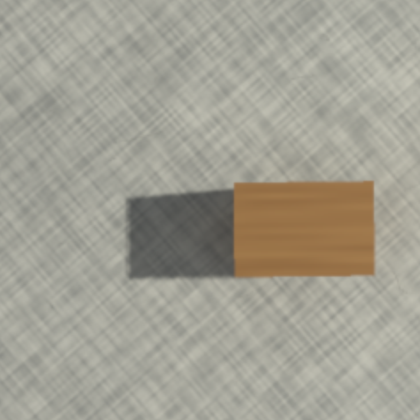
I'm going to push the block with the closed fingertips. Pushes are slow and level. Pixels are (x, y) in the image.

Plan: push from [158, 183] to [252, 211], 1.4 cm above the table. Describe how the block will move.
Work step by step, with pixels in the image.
In the image, it goes mostly right.
The center of mass is at [301, 227].
The push's line passes through the center of mass.
Pushing right, through the center of mass, slides it with almost no turn.
Answer: It slides along with almost no turn.
